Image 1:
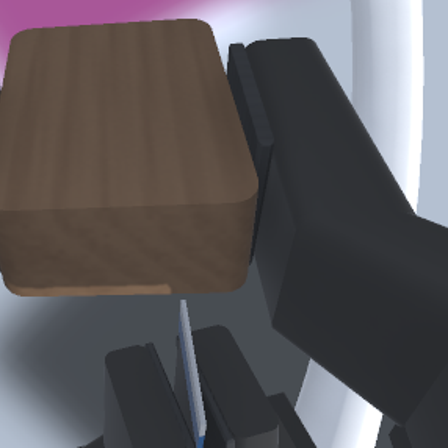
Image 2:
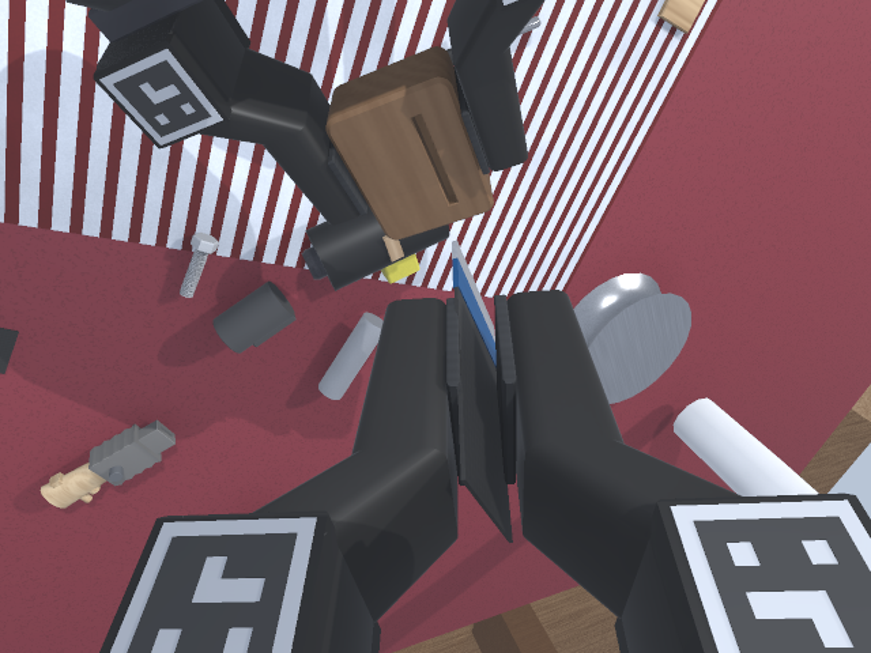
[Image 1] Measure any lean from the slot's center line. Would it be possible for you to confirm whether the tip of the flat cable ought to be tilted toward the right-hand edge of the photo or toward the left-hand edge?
It ought to be tilted toward the left-hand edge.
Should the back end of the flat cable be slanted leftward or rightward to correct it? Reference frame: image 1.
It should be slanted rightward.
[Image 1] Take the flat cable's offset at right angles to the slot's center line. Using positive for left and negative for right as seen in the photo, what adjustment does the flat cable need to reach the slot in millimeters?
+6.2 mm
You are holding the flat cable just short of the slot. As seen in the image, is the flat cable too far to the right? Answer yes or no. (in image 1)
Yes
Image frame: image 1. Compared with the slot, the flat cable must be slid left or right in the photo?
Left
